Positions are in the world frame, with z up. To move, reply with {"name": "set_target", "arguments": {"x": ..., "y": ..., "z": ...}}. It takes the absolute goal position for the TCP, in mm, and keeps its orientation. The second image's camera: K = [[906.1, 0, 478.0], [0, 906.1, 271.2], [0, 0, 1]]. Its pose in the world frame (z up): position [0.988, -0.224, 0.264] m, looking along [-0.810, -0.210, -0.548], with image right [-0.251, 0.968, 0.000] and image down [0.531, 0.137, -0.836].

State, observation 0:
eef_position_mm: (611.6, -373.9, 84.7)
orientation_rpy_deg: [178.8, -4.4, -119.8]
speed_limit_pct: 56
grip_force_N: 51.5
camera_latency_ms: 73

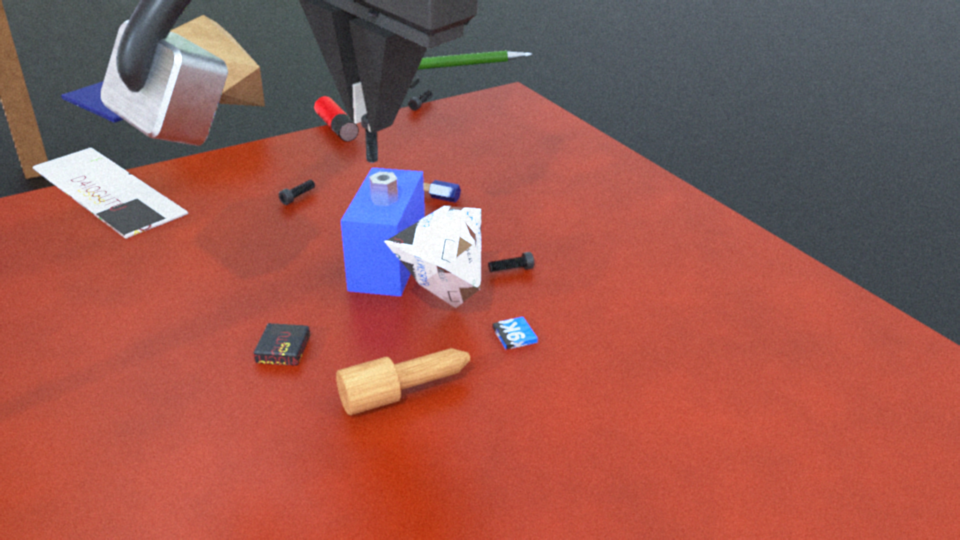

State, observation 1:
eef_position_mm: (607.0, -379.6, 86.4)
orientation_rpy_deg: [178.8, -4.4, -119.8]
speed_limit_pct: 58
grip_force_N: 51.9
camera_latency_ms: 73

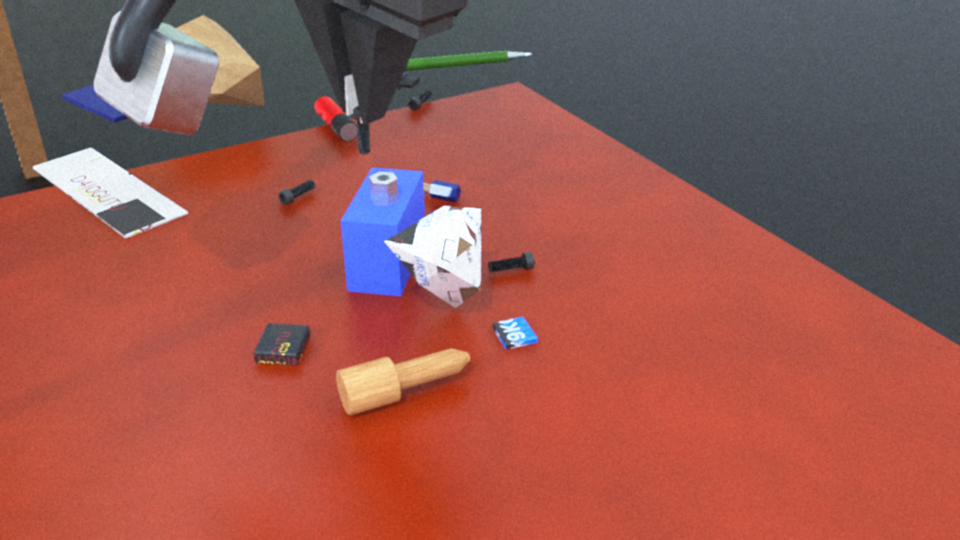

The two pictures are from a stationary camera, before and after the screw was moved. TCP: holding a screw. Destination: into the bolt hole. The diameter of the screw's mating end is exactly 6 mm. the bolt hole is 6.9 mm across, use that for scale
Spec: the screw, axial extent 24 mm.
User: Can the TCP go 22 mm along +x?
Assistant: {"name": "set_target", "arguments": {"x": 629.0, "y": -379.6, "z": 86.4}}
